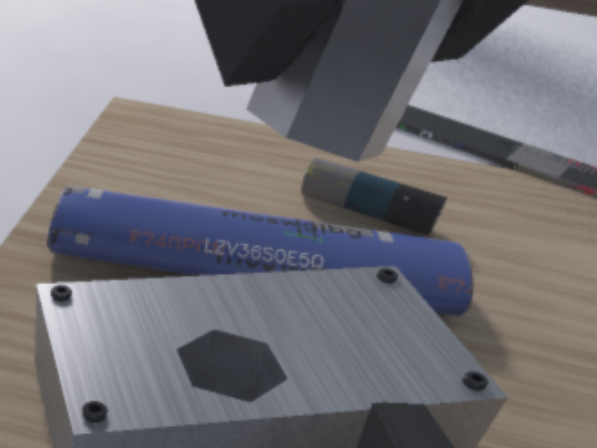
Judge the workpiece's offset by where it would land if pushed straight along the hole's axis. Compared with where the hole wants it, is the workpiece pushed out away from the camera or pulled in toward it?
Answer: Pulled in

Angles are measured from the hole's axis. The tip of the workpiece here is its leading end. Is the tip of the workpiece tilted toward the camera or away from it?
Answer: toward

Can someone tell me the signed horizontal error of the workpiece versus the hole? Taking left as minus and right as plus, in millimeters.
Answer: +3.3 mm

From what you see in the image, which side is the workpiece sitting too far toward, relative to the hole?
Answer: The right

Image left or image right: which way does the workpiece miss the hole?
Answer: Image right

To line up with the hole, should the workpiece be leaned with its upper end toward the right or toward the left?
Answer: Its upper end should be leaned toward the left.
